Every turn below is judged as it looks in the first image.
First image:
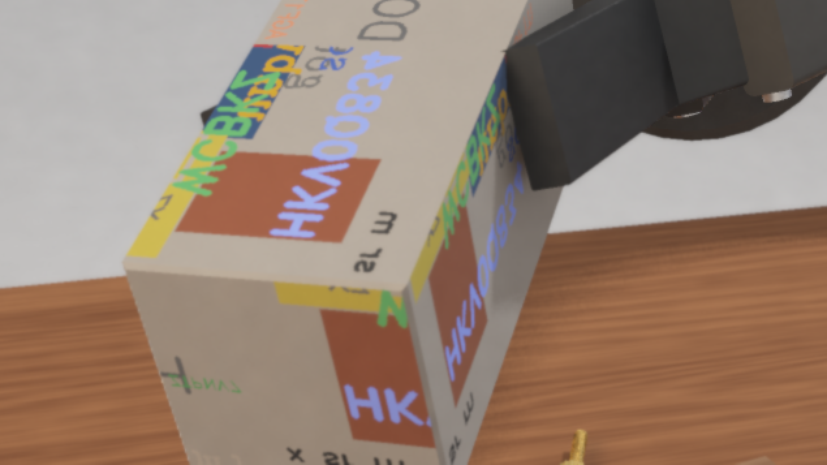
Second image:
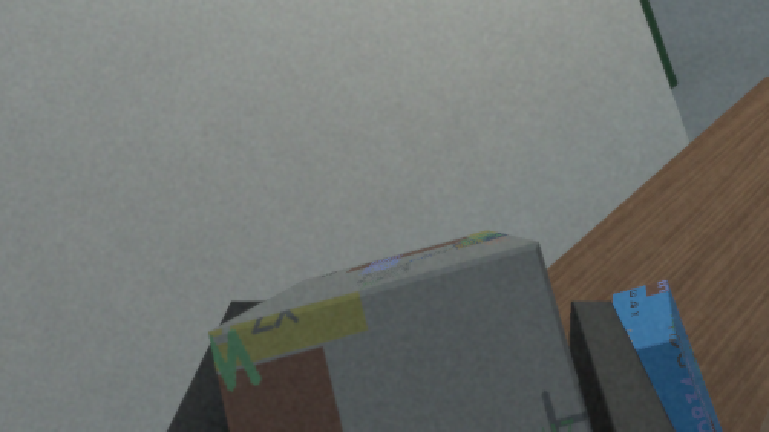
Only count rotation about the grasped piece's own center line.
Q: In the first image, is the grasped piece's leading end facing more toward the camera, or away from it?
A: toward

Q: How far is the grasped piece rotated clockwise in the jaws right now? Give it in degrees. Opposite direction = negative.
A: 15
